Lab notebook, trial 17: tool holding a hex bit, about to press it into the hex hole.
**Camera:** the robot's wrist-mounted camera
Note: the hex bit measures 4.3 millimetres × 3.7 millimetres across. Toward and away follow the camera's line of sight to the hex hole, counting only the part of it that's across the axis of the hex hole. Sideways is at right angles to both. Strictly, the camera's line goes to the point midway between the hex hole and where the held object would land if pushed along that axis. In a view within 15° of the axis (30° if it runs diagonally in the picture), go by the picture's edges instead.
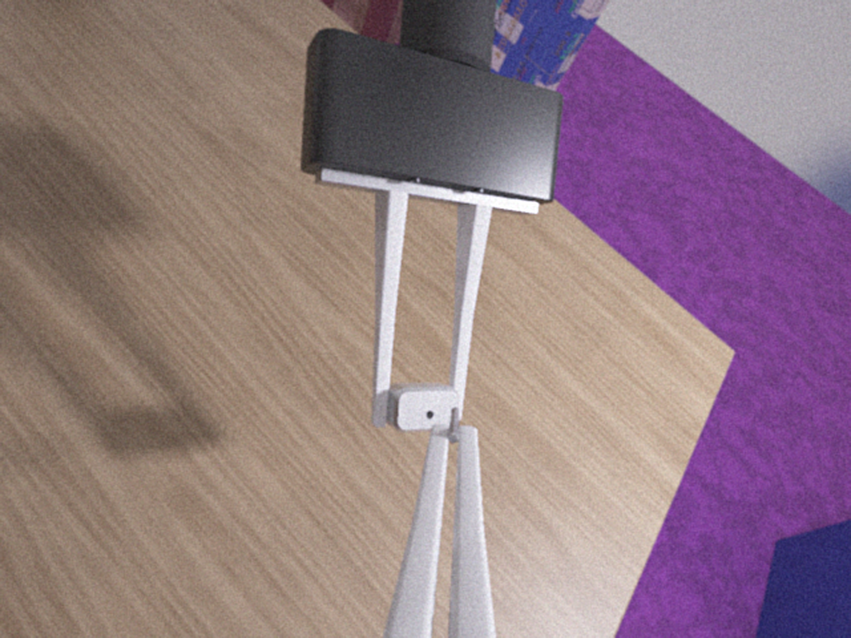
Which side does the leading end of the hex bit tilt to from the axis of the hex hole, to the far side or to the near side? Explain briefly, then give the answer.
Leading end at [455, 410]
30 mm back along its center line: [453, 429]
If it were straight, that would be at [492, 426]
The difference has a component of 28.5 px to the near side
At about 2.15 px/mm, that's 28.5 / 2.15 = 13.3 mm
Its back end leans asin(13.3 / 30) = 26° that way, so its leading end points to the far side
Final answer: far side

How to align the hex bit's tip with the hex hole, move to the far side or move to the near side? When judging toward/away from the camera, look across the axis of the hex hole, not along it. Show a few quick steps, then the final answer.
Leading end at [455, 410], hex hole at [429, 414]
Gap along the axis ≈ 26.4 mm
Pushed straight in, it lands at [428, 400]
Its miss has a component of 6.8 px to the near side
Scale that way ≈ 1.78 px/mm
Offset = 6.8 / 1.78 = 3.8 mm
Final answer: far side

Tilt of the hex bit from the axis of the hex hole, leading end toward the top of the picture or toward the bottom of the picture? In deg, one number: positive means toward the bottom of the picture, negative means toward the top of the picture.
-14

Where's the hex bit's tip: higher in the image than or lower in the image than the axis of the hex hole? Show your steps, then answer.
Leading end at [455, 410], hex hole at [429, 414]
Gap along the axis ≈ 26.4 mm
Pushed straight in, it lands at [428, 400]
Its miss has a component of 13.1 px toward the top of the picture
Scale that way ≈ 2.05 px/mm
Offset = 13.1 / 2.05 = 6.4 mm
Final answer: higher

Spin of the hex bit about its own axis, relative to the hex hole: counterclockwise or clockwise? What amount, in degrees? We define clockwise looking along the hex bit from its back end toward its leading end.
Hard to tell from this view: probably between 8° clockwise and 33° counterclockwise. I'd look again from closer, or from another side.

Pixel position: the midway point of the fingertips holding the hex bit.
[453, 429]

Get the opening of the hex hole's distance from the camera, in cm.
25.7 cm

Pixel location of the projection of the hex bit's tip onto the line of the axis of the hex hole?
[456, 427]

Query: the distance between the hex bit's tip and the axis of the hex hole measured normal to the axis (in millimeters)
7.4 mm
